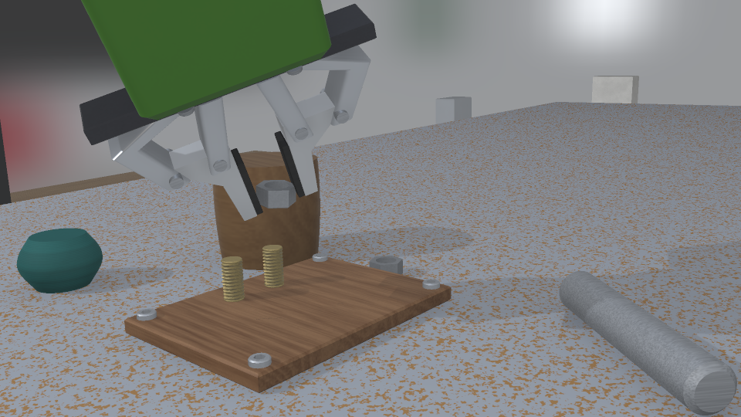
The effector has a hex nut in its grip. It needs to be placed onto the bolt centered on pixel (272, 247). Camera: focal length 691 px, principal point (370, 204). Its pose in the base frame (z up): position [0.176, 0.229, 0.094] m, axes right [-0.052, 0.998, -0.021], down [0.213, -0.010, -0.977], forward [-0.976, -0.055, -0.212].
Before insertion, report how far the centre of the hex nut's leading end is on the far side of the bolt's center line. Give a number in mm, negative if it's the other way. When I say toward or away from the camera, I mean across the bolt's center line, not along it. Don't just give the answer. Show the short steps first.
Bottom at (276, 202), bolt at (272, 247)
Gap along the axis ≈ 19.6 mm
Pushed straight on, it lands at (278, 253)
Its miss has a component of 6.9 px closer to the camera
Scale that way ≈ 0.71 px/mm
Offset = 6.9 / 0.71 = 9.7 mm
Answer: -9.7
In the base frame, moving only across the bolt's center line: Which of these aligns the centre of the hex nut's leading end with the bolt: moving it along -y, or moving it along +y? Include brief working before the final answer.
Move right ≈ -2.2 mm, along [-0.20, 0.98, 0.00]
Move farther from the camera ≈ 9.8 mm, along [-0.98, -0.20, 0.00]
y: -2.2 × 0.98 + 9.8 × -0.2 = -4.1 mm
Answer: -y
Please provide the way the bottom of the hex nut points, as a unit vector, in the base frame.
[-0.11, -0.08, -0.99]
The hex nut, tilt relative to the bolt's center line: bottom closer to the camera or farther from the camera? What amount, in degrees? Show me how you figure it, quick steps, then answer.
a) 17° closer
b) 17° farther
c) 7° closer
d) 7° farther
Bottom at (276, 202)
10 mm back along its center line: (276, 176)
If it were straight, that would be at (274, 176)
The difference has a component of 0.6 px closer to the camera
At about 0.46 px/mm, that's 0.6 / 0.46 = 1.3 mm
Its rear end leans asin(1.3 / 10) = 7° that way, so its bottom points farther from the camera
Answer: d
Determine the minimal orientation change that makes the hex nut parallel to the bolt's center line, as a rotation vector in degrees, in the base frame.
[5, -7, 0]
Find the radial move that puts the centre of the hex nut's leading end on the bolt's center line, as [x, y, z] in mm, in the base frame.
[-9.1, -4.1, 0.0]
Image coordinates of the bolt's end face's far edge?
(272, 244)
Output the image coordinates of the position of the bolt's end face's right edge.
(282, 246)
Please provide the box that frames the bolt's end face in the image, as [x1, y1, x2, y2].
[262, 244, 282, 249]
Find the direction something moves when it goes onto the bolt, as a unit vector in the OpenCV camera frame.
[0.02, 0.98, 0.21]
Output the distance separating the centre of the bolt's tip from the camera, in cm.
27.2 cm
